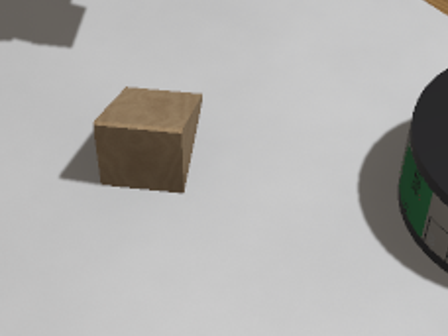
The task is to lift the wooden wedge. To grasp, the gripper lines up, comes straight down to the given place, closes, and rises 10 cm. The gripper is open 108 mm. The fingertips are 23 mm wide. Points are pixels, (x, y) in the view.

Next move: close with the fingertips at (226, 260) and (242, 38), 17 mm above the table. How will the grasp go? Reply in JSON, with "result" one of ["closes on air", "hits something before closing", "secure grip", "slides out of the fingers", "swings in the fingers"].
{"result": "closes on air"}
